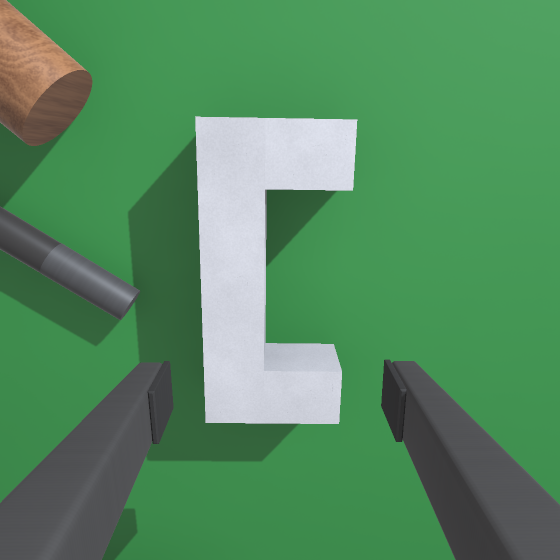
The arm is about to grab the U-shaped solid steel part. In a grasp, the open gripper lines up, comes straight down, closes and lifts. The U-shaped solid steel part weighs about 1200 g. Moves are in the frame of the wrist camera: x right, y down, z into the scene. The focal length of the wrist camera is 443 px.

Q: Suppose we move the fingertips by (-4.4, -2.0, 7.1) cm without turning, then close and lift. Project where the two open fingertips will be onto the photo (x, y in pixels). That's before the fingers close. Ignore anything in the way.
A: (112, 302) and (246, 301)

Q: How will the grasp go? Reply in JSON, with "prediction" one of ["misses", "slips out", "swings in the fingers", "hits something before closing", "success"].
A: {"prediction": "hits something before closing"}

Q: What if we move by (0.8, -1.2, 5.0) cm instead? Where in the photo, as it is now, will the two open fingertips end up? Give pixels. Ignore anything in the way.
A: (222, 323) and (372, 322)

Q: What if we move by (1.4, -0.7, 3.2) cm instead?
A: (233, 343) and (401, 342)

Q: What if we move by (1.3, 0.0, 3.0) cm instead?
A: (229, 364) and (399, 363)
